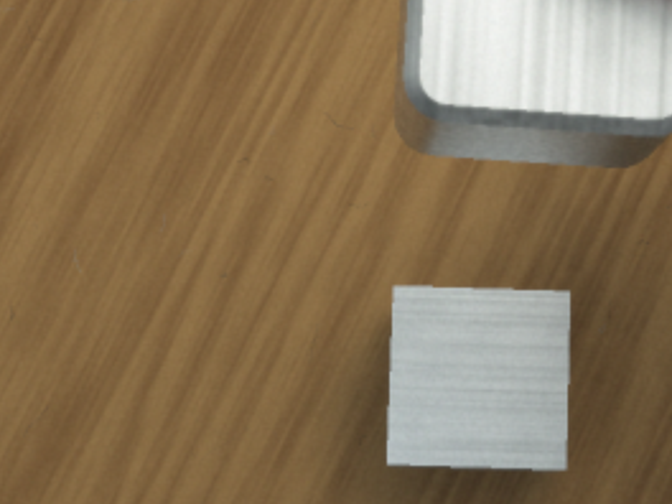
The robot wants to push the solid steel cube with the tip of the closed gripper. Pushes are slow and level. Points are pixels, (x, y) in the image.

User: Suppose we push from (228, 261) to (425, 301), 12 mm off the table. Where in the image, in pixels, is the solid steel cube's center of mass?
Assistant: (478, 382)

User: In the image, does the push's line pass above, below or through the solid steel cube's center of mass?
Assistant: Above it

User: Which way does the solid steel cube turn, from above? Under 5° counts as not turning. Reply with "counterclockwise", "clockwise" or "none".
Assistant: clockwise
